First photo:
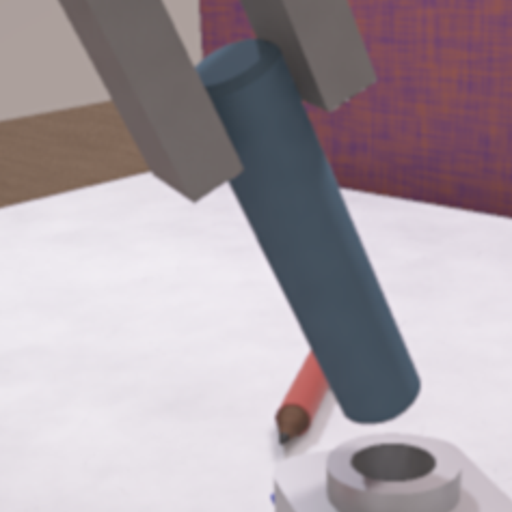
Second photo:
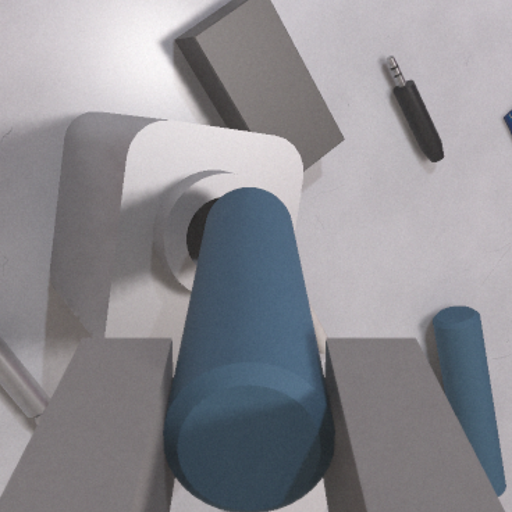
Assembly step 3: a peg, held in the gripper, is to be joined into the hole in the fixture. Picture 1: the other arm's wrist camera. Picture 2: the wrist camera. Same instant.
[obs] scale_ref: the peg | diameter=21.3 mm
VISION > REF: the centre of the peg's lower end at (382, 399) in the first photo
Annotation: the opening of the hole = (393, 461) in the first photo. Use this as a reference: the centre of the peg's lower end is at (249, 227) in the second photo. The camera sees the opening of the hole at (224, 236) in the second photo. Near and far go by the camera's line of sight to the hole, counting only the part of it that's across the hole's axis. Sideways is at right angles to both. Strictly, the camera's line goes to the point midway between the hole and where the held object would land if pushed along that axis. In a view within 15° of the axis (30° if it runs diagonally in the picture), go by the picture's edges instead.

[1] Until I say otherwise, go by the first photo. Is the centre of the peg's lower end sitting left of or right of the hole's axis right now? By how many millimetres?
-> left, 2.6 mm

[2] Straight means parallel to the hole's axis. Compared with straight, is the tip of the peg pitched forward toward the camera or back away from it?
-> The tip is pitched back away from the camera.

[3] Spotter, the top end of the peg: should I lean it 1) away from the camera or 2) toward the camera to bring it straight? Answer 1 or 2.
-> 1

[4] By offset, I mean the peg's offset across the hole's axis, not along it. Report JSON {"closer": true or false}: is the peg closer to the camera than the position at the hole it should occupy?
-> {"closer": false}

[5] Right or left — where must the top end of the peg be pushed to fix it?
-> It must be pushed to the right.
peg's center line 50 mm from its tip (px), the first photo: (311, 244)
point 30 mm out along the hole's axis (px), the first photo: (393, 351)
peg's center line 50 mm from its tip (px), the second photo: (249, 303)
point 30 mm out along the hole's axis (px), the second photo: (276, 260)
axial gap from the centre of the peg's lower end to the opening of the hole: 15.2 mm
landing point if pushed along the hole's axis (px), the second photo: (224, 217)
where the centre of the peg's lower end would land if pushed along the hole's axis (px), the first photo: (382, 453)

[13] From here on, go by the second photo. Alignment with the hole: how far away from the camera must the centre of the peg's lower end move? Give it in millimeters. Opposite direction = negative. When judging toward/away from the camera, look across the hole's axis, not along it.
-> 2.2

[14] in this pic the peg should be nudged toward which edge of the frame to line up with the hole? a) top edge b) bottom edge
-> b
